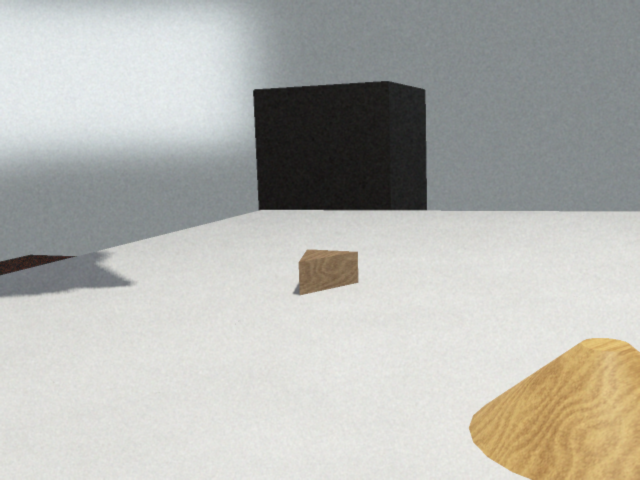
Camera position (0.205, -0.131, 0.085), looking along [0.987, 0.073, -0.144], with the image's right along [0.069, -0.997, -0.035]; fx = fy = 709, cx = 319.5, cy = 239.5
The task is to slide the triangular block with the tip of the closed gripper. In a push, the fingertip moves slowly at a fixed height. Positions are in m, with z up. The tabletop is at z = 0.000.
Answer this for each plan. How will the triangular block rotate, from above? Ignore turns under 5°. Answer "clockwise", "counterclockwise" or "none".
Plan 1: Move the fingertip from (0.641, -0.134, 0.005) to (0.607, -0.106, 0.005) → none
